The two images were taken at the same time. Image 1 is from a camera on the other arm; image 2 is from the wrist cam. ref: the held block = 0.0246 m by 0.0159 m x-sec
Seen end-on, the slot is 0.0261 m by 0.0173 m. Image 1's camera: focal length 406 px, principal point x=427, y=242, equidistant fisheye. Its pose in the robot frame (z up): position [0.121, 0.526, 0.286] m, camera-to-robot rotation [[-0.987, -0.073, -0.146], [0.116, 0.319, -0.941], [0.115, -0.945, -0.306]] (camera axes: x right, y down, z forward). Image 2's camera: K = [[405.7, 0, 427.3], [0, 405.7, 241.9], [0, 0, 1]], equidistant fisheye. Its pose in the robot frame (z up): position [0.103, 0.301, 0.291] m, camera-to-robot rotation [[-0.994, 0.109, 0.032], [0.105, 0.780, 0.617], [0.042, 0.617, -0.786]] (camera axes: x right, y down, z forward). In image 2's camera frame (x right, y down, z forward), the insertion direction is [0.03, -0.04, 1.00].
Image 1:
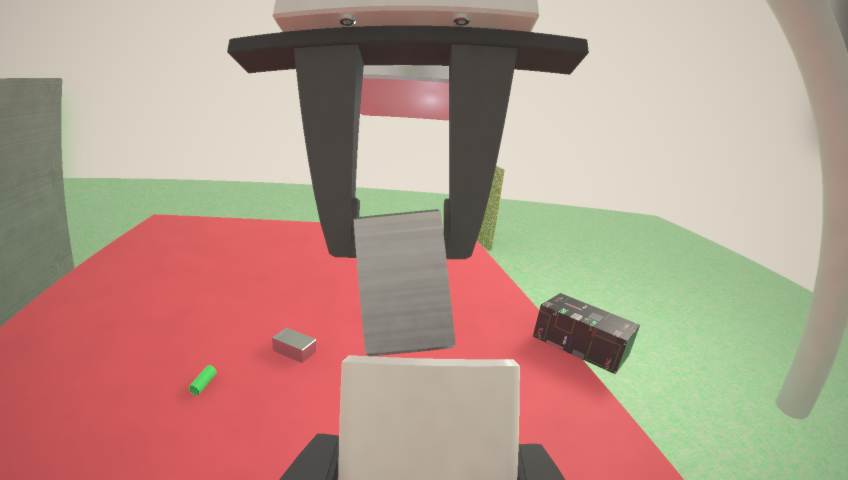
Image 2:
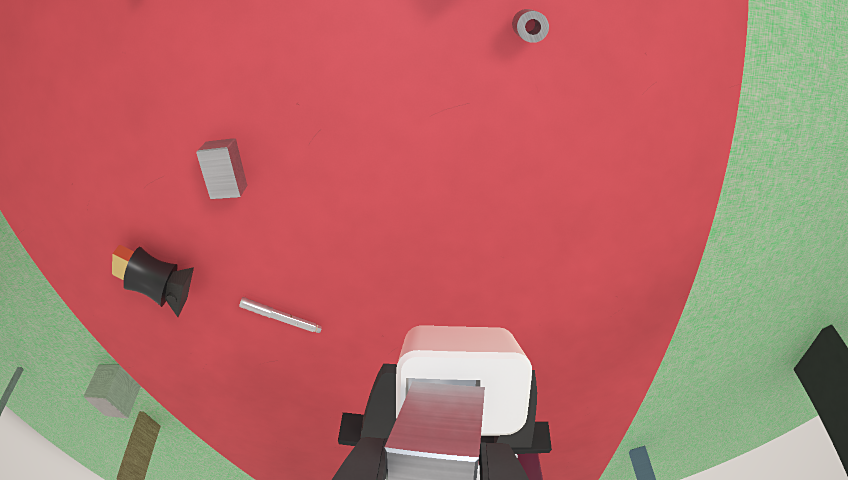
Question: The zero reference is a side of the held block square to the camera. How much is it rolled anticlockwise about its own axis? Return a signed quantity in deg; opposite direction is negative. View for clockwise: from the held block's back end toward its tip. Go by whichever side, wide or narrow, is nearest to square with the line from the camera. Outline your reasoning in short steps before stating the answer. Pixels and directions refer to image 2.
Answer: Across its tip, its midline runs from x=415, y=399 to x=480, y=405
Square to the camera, that would run from x=415, y=395 to x=480, y=409
So it's rolled about 9° anticlockwise
Final answer: +9

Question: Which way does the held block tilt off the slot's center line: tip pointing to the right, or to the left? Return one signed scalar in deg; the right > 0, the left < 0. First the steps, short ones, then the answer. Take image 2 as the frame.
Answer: Tip at x=447, y=402
30 mm back along its center line: x=435, y=456
If it were straight, that would be at x=449, y=446
The difference has a component of 15.2 px to the left
At about 3.56 px/mm, that's 15.2 / 3.56 = 4.3 mm
Its back end leans asin(4.3 / 30) = 8° that way, so its tip points to the right
Final answer: +8

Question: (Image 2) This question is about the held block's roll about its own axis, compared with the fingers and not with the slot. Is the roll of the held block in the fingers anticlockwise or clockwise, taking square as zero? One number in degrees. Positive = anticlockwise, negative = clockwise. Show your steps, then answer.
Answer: Across its tip, its midline runs from x=415, y=399 to x=480, y=405
Square in the fingers, that would run from x=415, y=398 to x=480, y=405
So it's rolled about 1° anticlockwise
Final answer: +1

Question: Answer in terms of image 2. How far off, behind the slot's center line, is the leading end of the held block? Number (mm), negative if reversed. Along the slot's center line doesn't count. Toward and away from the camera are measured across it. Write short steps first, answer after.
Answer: Image 2: tip at x=447, y=402, slot at x=442, y=401
Image 1: tip at x=411, y=350, slot at x=404, y=358
Let g be the gap along the axis, d the offset away from image 2's camera, and s the offset to the right in image 2
s ≈ 2.0 mm
In image 2 it looks 0.4 mm out along the axis: 0.42 g + 0.91 d - 0.01 s = 0.4
In image 1 it looks 2.5 mm out along the axis: 1.0 g + 0.02 d = 2.5
Solving: g = 2.5 mm, d = -0.7 mm
Final answer: -0.7

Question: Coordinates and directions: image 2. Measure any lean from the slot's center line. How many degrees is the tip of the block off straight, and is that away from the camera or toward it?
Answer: 7°, toward the camera

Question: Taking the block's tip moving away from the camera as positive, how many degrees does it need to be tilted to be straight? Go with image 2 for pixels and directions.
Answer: 7°
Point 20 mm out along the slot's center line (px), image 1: x=406, y=290
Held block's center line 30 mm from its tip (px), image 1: x=400, y=248
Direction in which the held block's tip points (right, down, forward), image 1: [0.11, 0.98, -0.17]
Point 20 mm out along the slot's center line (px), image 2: x=442, y=428
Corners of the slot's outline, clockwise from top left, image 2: x=405, y=377, x=480, y=380, x=477, y=423, x=405, y=421
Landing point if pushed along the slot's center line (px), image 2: x=447, y=399
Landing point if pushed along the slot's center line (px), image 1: x=411, y=359
